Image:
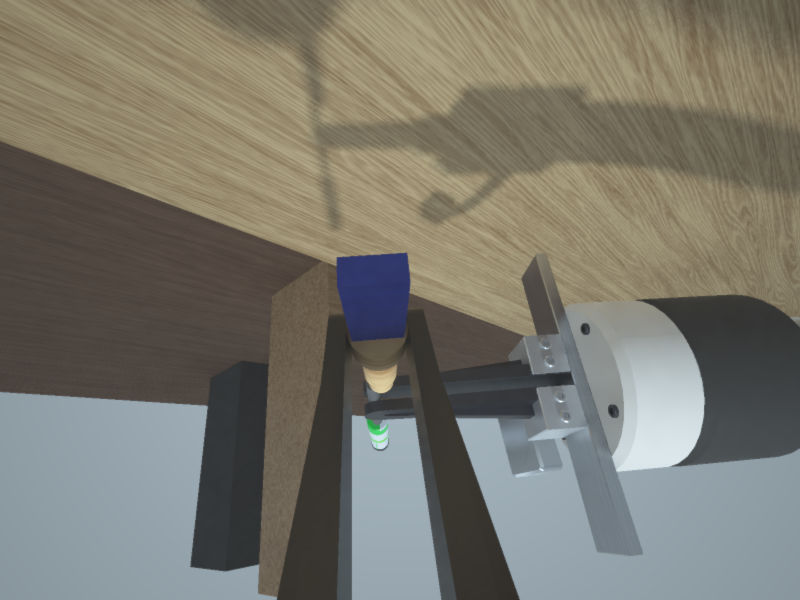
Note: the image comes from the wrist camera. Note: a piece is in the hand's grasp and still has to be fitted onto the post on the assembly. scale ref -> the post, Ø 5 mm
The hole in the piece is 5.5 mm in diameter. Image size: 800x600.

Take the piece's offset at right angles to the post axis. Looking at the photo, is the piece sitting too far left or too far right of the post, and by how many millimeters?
Too far right, 3.3 mm

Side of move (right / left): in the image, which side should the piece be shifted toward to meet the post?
Left

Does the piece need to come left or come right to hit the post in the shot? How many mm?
Left, 3.3 mm

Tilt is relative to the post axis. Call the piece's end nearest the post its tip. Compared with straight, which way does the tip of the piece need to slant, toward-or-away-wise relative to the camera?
Toward the camera

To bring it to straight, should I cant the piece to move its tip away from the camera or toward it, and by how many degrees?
Tip toward the camera, 5°
